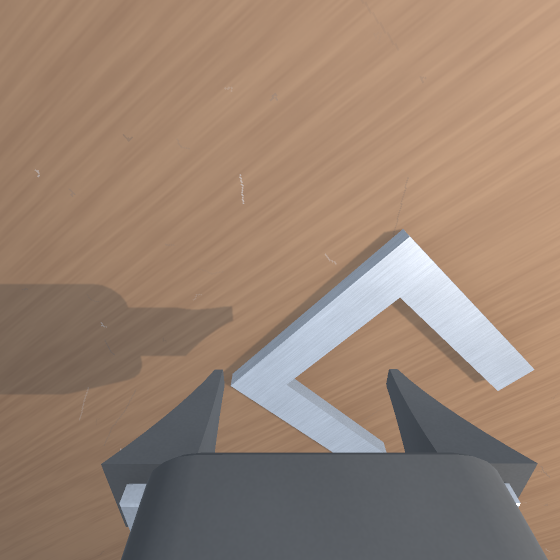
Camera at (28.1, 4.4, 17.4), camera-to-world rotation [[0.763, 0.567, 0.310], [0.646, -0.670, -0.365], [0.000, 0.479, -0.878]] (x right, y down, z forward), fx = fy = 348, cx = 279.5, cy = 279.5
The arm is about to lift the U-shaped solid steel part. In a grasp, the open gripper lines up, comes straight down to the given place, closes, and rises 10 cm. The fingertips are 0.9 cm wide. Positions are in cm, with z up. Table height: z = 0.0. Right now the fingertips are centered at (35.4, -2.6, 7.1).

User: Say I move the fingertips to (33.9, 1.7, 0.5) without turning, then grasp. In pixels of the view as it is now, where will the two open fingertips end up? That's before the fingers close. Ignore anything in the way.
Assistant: (268, 220) and (397, 219)

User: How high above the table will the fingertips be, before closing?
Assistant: 0.5 cm

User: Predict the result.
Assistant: The fingers miss it, and close on air.

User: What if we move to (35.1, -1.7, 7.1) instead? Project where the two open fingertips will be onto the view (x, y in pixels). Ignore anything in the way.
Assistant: (230, 359) and (399, 359)

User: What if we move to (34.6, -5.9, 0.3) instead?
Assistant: (196, 318) and (305, 318)

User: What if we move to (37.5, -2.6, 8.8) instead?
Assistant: (263, 436) and (437, 435)

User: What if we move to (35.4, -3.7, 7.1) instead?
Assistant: (207, 392) and (366, 392)

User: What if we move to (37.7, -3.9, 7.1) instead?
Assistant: (249, 419) and (400, 419)

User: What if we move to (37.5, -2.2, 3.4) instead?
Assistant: (271, 339) and (400, 339)
